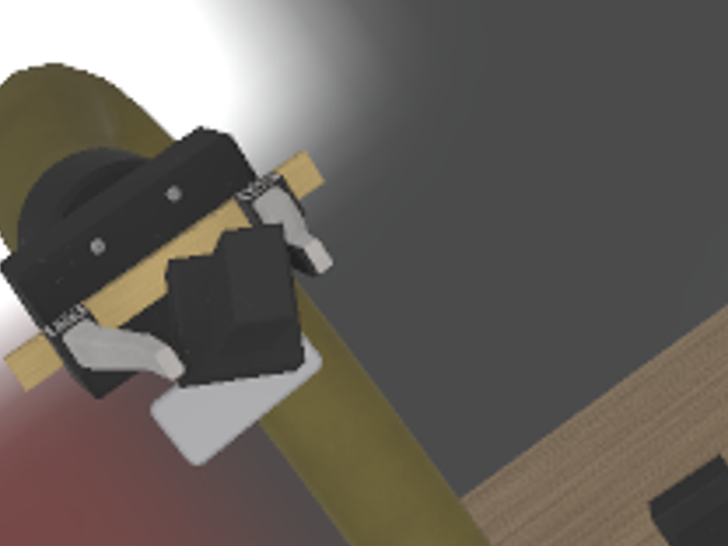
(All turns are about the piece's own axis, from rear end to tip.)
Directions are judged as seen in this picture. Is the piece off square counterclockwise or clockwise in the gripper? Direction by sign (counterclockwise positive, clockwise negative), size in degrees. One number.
-28
